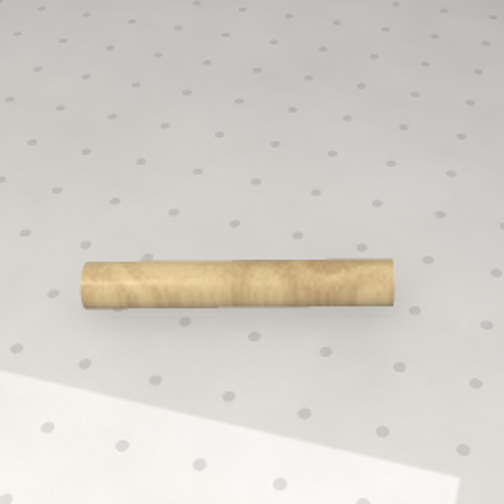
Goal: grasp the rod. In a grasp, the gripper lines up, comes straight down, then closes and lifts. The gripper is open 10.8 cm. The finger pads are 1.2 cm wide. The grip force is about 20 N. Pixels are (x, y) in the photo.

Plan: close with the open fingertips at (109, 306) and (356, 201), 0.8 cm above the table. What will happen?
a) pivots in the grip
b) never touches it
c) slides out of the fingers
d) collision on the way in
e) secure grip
d
